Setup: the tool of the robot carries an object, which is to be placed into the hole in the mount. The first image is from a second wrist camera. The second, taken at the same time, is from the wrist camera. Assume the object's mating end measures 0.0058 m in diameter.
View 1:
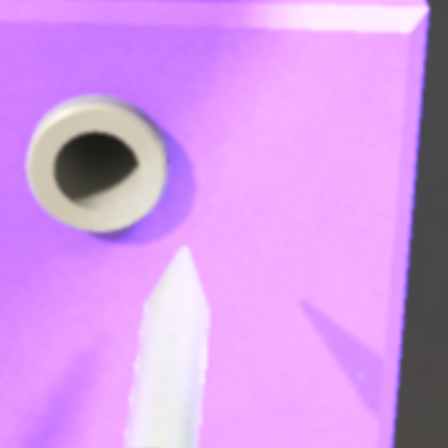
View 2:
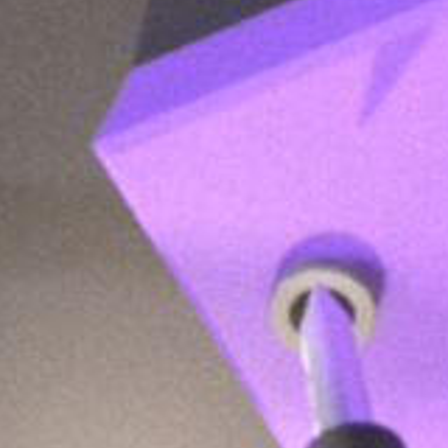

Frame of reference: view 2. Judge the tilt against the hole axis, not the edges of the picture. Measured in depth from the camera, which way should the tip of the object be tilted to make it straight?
Toward the camera
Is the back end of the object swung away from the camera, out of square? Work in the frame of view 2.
No
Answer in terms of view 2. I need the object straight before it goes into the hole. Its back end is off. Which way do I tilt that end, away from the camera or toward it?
Away from the camera.
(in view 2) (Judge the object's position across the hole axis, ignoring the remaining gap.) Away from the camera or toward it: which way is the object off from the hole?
toward
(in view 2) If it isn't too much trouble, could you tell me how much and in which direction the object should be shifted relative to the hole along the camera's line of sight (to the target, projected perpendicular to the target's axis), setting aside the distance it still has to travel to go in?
9.7 mm away from the camera
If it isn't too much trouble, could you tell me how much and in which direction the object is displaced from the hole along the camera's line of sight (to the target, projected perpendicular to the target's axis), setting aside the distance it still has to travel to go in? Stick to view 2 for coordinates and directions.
9.7 mm toward the camera
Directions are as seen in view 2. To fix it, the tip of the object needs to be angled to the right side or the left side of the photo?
It needs to be angled to the right side.
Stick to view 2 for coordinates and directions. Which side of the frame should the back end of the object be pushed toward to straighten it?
Left
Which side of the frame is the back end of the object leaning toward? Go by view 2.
Right
